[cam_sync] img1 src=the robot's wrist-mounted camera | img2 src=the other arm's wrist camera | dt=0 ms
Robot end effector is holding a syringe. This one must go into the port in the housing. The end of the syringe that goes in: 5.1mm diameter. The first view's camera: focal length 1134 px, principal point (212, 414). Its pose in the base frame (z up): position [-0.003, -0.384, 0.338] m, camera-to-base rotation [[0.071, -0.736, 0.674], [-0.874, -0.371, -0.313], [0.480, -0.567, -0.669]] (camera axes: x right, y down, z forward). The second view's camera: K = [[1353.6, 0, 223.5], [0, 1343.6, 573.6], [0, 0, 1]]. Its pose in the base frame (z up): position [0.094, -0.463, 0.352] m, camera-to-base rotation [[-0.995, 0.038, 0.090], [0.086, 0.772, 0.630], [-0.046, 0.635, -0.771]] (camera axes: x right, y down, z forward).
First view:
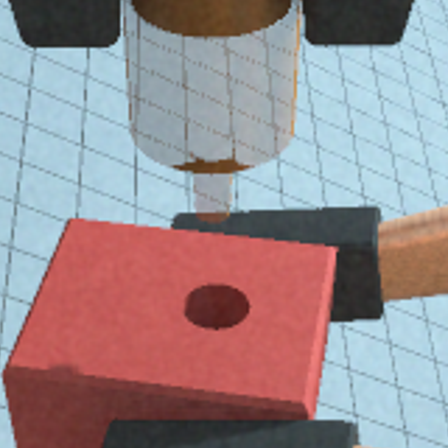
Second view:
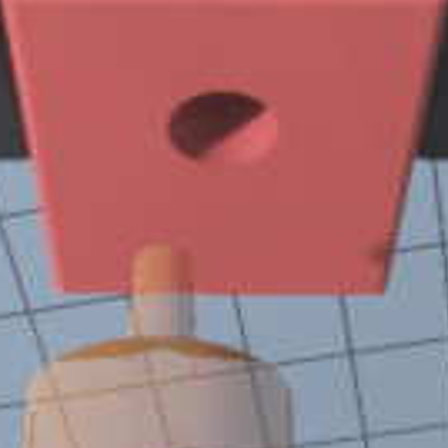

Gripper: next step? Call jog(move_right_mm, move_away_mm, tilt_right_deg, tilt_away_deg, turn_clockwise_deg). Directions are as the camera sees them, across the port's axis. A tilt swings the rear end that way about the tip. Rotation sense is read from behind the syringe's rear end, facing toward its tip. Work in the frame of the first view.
jog(0.4, -4.5, 0, 0, 0)
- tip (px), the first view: (212, 212)
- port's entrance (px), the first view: (216, 306)
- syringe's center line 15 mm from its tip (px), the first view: (212, 102)
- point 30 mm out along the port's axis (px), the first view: (215, 94)
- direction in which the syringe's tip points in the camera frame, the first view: [0.00, 0.68, 0.74]
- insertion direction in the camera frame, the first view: [0.00, 0.68, 0.74]
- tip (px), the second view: (163, 261)
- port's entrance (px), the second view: (222, 130)
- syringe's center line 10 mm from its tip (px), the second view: (161, 379)
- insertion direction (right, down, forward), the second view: [0.00, -0.93, 0.37]
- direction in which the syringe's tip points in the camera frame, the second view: [0.00, -0.93, 0.37]
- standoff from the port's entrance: 11.1 mm
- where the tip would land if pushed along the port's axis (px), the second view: (165, 140)
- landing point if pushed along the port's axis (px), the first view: (212, 282)
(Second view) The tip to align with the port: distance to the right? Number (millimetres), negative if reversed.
4.3
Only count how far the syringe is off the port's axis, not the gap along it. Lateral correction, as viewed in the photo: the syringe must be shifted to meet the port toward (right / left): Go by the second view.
Right
